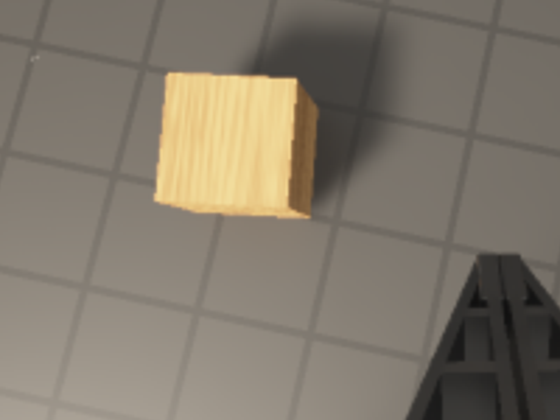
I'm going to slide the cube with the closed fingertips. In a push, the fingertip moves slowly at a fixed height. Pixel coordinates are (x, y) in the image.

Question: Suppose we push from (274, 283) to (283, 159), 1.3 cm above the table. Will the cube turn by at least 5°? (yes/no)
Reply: yes
